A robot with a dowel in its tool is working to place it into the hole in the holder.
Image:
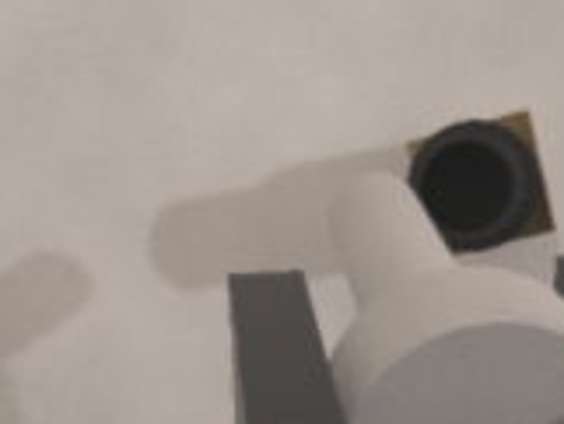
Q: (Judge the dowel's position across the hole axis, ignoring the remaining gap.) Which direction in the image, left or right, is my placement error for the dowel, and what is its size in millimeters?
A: Left, 9 mm
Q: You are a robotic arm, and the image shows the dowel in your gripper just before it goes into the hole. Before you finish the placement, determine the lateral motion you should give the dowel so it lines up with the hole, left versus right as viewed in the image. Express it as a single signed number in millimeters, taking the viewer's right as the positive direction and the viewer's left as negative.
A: +9 mm
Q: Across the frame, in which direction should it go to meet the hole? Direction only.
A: right
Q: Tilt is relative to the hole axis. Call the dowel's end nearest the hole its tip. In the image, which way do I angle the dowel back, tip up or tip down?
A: Tip down
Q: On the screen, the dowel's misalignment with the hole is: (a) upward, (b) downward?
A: (b) downward
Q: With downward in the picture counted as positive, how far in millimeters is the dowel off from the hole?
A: +3 mm
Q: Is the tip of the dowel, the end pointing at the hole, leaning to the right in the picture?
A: No
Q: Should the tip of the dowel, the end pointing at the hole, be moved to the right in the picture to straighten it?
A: Yes
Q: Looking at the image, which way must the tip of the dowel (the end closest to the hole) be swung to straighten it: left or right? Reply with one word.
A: right
